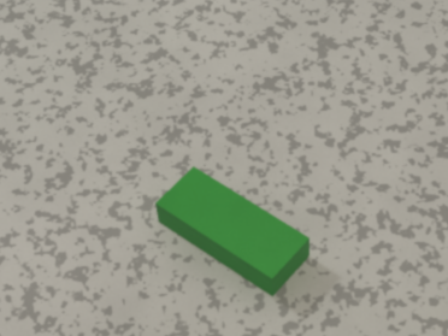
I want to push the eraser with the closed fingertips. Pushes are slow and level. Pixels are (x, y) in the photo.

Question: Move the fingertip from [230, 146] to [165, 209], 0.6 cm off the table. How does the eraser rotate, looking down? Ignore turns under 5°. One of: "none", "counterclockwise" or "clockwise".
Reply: counterclockwise
